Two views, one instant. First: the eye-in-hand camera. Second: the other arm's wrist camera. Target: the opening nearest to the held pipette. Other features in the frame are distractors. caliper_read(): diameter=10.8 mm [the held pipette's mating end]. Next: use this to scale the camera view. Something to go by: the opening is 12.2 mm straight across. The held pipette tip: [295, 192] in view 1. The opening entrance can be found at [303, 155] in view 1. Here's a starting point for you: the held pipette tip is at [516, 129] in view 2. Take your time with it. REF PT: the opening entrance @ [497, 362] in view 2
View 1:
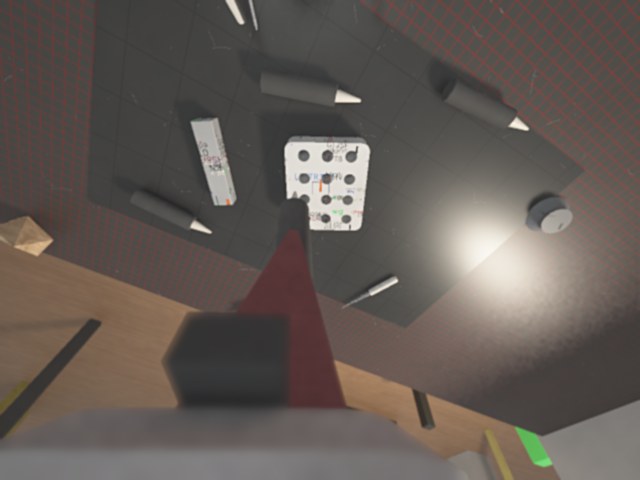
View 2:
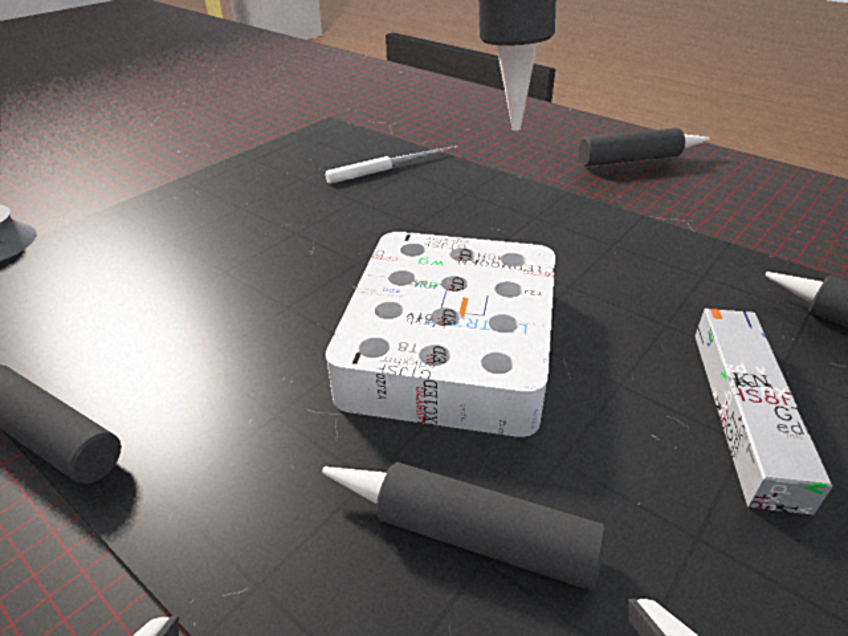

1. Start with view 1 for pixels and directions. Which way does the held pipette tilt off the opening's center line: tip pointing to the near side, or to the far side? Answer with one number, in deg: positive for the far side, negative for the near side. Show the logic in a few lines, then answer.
Tip at [295, 192]
30 mm back along its center line: [294, 215]
If it were straight, that would be at [290, 212]
The difference has a component of 2.3 px to the far side
At about 1.43 px/mm, that's 2.3 / 1.43 = 1.6 mm
Its tail end leans asin(1.6 / 30) = 3° that way, so its tip points to the near side
=> -3
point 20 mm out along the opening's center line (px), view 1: [302, 162]
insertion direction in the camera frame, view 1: [0.02, -0.56, 0.83]
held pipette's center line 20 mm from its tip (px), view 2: [516, 51]
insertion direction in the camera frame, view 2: [0.01, 0.78, 0.63]
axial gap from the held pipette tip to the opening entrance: 87.5 mm
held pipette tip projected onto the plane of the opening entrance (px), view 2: [496, 362]
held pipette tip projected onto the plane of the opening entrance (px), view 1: [304, 156]
